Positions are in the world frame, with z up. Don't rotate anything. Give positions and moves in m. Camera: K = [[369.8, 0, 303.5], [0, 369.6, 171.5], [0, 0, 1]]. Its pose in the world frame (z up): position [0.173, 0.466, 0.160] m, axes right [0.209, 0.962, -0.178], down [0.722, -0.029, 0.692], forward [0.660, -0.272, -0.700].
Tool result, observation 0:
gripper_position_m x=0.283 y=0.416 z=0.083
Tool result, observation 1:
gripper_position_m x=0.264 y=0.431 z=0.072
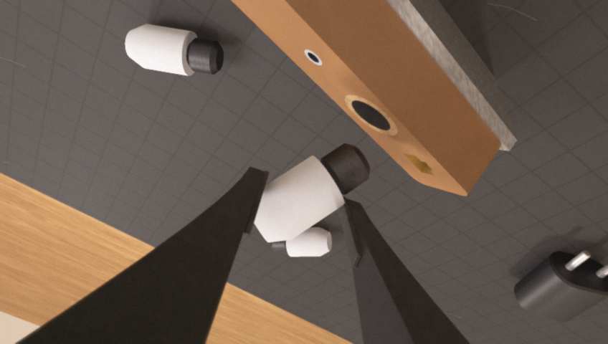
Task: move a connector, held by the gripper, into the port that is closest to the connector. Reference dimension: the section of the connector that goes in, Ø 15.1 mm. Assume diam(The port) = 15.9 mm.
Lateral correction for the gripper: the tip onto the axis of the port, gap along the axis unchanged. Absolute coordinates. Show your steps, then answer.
Now at x=0.264 y=0.431 z=0.072
Move by x=-0.007 y=-0.003 z=0.001
x: 0.264 - 0.007 = 0.257
y: 0.431 - 0.003 = 0.428
z: 0.072 + 0.001 = 0.073
Answer: x=0.257 y=0.428 z=0.073

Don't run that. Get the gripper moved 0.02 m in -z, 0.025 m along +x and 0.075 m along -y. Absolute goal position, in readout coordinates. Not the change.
x=0.289 y=0.356 z=0.052
